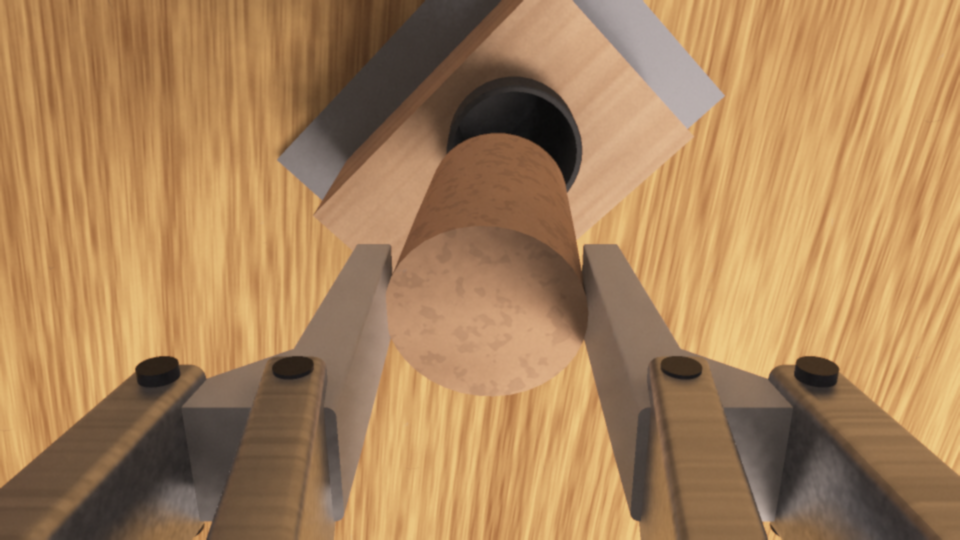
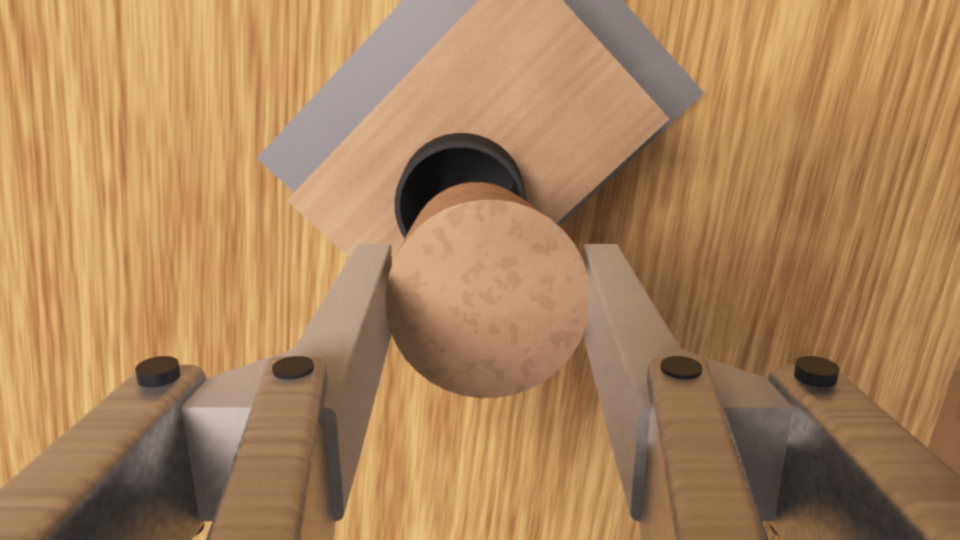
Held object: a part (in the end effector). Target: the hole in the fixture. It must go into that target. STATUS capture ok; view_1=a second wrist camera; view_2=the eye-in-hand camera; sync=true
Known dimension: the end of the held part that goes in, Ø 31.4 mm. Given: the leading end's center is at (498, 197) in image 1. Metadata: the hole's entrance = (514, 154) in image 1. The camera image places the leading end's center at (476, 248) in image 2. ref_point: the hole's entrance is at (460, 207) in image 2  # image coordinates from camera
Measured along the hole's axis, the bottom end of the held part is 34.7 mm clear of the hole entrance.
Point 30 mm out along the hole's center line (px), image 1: (518, 190)
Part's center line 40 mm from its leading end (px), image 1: (487, 299)
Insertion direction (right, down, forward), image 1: [0.00, -0.39, 0.92]
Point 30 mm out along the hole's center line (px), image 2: (456, 242)
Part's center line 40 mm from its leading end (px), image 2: (486, 293)
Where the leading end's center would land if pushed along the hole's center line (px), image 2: (478, 206)
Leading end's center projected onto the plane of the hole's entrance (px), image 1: (496, 154)
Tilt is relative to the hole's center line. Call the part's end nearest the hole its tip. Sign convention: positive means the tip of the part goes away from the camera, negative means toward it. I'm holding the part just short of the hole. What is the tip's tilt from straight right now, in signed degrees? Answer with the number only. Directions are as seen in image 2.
7
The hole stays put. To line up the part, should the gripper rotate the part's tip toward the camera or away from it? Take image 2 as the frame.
Rotate the tip 7° toward the camera.
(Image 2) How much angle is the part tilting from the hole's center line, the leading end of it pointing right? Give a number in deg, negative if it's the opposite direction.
-3
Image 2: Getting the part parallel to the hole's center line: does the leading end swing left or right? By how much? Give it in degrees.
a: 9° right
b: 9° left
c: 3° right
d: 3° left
c
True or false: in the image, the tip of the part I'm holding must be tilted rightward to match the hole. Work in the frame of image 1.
False
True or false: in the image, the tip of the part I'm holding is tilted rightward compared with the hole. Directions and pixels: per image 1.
True
